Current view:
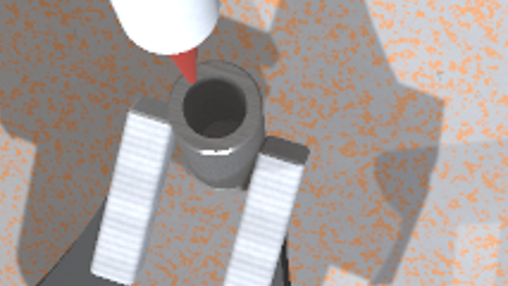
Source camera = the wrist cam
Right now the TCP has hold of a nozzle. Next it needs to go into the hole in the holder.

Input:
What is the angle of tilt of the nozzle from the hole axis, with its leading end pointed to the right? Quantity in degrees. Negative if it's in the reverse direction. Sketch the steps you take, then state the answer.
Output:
Leading end at (192, 79)
30 mm back along its center line: (173, 19)
If it were straight, that would be at (173, 19)
The difference has a component of 0.0 px to the left
At about 8.74 px/mm, that's 0.0 / 8.74 = 0.0 mm
Its tail end leans asin(0.0 / 30) = 0° that way
Final answer: 0

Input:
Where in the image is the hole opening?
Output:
(214, 106)

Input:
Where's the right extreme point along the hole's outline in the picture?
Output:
(247, 106)

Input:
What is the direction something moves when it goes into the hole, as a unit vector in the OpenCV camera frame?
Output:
[0.01, 0.32, 0.95]

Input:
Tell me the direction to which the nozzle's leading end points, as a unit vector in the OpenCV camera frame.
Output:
[0.01, 0.32, 0.95]

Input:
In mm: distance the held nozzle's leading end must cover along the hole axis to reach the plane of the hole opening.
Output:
Hard to tell from nearly end-on: roughly 8 to 29 mm. A side view would settle it.

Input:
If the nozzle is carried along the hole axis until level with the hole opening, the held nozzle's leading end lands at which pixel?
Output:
(201, 110)
